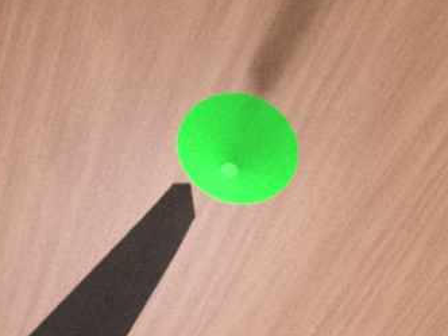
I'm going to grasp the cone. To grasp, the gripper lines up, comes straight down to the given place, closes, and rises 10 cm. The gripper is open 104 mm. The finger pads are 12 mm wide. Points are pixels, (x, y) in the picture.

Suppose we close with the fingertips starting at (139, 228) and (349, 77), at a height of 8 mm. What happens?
It slips out of the fingers as they lift.
